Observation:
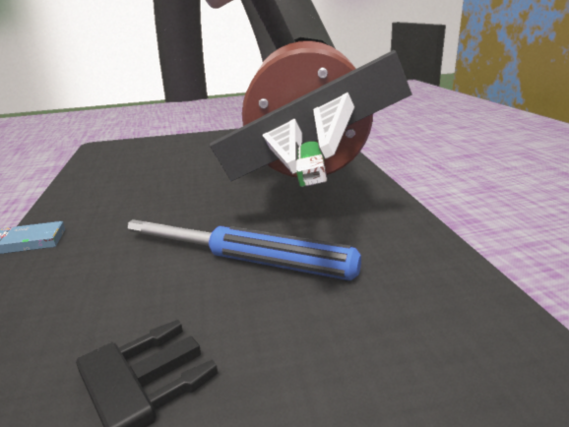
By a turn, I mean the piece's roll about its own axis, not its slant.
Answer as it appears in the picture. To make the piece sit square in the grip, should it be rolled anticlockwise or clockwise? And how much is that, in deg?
Anticlockwise, 14 degrees

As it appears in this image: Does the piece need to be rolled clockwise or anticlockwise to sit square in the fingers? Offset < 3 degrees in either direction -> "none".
Anticlockwise

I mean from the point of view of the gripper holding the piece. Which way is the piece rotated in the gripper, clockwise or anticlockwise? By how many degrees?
Anticlockwise, 14 degrees

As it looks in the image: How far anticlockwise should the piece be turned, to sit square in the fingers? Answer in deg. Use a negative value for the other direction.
14
